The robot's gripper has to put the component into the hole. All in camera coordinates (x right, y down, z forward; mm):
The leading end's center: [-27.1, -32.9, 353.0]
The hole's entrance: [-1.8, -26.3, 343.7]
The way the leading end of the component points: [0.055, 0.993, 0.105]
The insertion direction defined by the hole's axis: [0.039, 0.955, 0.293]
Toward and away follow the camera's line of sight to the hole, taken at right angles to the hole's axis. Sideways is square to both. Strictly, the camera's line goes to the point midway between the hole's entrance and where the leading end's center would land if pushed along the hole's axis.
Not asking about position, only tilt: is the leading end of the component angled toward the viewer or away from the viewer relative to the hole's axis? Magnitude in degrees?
Toward, 11 degrees
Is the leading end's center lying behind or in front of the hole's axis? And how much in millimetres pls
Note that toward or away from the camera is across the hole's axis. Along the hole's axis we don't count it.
Behind, 12.0 mm
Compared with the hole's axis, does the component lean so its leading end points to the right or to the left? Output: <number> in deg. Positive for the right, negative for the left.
0
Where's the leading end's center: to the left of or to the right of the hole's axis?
Left
